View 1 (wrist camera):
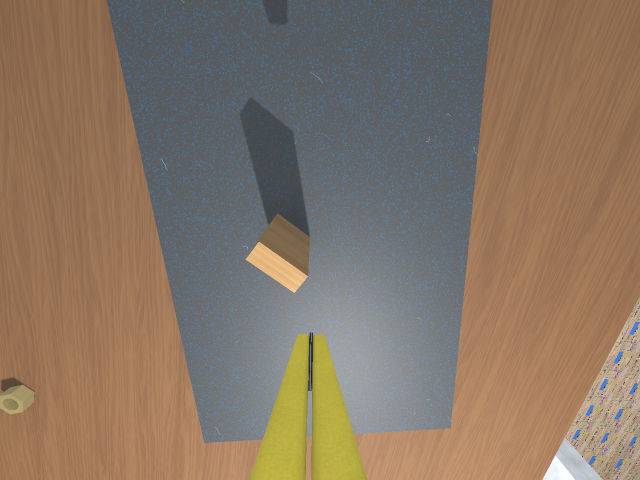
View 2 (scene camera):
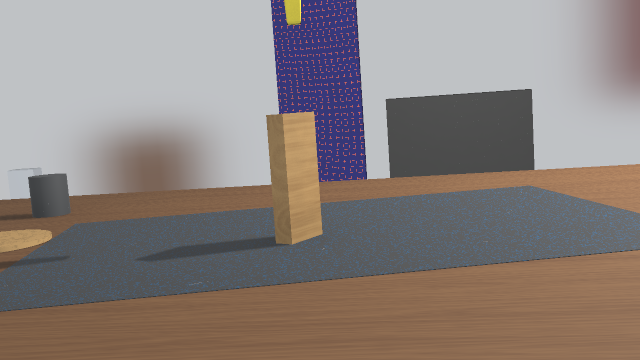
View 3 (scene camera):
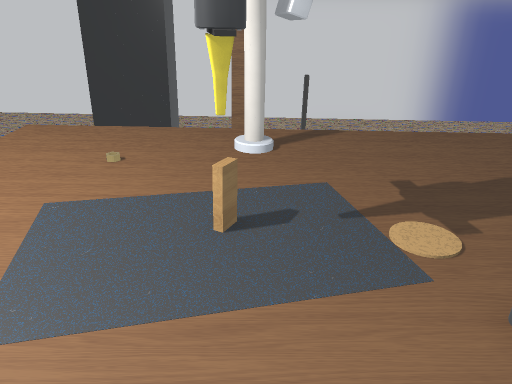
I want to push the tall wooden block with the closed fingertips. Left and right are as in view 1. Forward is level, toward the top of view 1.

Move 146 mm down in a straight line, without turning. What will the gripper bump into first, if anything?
The tall wooden block
